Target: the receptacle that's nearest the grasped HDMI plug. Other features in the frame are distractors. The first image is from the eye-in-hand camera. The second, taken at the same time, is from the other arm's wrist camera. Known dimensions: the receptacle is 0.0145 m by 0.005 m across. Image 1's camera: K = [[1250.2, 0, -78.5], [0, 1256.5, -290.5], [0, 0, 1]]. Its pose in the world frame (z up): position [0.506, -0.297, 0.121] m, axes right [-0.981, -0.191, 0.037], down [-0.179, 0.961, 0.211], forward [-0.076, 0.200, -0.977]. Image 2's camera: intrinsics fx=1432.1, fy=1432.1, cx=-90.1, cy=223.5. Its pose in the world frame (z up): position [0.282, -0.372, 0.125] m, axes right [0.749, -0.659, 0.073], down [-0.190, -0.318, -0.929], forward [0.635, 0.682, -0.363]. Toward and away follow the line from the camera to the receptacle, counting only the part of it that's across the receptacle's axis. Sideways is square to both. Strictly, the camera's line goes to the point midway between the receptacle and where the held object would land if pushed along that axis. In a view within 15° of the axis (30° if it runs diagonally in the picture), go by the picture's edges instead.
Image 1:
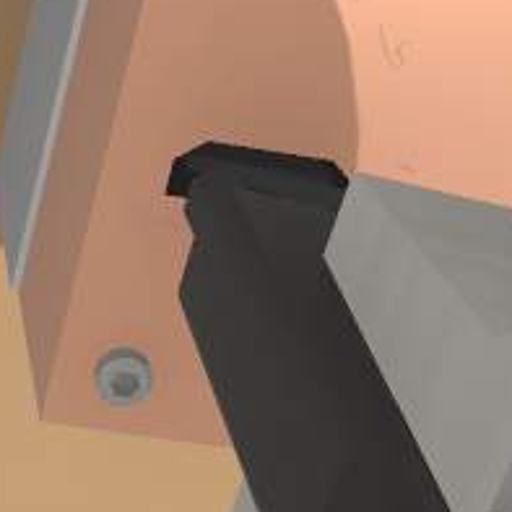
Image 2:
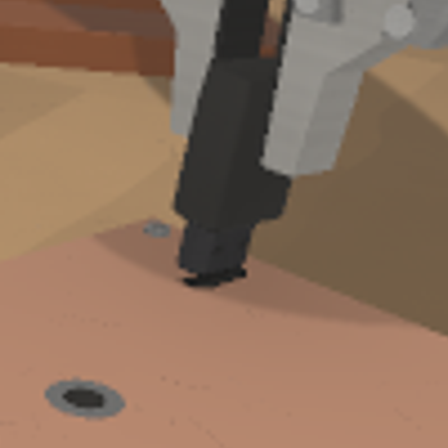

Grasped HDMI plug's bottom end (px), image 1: [279, 202]
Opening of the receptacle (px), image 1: [263, 180]
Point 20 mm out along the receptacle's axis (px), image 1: [362, 369]
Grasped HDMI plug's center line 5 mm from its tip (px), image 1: [301, 239]
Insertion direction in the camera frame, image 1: [-0.04, -0.21, 0.98]
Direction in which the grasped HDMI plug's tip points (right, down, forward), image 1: [-0.02, -0.13, 0.99]
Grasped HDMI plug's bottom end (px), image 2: [214, 265]
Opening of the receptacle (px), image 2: [216, 277]
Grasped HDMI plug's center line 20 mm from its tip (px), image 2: [243, 150]
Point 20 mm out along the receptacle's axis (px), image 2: [235, 161]
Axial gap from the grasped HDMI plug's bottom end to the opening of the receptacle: 2 mm
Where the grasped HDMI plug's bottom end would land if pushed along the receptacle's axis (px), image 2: [212, 277]
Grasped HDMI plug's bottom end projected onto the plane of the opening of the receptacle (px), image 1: [270, 185]

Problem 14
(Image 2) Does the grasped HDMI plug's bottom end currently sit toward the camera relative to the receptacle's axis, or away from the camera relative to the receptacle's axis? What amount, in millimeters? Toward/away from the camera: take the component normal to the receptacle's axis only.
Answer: 0 mm

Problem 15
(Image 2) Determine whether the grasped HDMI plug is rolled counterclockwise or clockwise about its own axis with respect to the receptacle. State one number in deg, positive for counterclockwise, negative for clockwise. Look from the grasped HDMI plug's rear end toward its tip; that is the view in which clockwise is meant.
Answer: -3

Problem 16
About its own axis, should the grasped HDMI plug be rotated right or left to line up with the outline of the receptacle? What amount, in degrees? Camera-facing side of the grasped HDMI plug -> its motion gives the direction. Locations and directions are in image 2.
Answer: 3 deg right

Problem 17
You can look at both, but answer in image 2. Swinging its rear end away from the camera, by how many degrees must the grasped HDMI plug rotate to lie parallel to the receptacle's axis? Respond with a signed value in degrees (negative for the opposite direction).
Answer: 1

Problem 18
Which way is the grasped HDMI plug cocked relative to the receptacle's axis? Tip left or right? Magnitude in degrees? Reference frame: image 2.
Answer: 5 deg left

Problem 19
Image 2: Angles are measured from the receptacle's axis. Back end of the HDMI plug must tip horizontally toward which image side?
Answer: Left

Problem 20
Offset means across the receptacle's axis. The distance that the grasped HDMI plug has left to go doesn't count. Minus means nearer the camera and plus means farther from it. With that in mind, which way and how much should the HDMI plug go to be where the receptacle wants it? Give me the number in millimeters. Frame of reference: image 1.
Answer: -1 mm

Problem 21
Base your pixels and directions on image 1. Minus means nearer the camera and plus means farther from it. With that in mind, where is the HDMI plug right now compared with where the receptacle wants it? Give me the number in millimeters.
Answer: +1 mm
